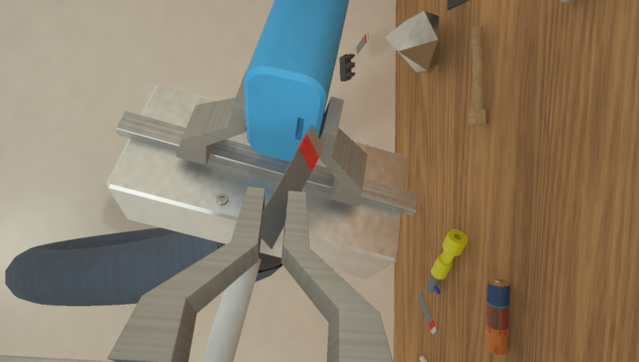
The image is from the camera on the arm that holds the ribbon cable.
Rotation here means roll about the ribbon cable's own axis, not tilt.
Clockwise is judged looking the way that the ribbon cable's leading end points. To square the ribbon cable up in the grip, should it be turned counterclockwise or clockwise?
Clockwise
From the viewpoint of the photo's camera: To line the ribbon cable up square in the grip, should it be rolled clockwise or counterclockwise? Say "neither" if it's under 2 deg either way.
Clockwise
